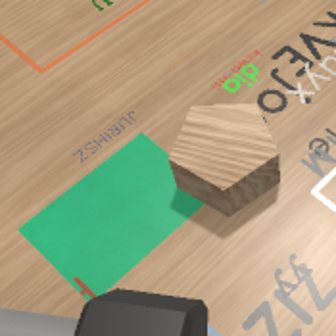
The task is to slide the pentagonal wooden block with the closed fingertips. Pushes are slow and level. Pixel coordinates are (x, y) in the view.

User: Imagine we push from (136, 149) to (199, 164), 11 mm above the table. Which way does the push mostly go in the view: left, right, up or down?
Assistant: right

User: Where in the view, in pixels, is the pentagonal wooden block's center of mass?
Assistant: (226, 156)

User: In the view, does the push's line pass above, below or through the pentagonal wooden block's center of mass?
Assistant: Below it

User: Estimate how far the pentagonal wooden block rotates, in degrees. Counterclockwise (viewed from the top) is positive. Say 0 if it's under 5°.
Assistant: 18
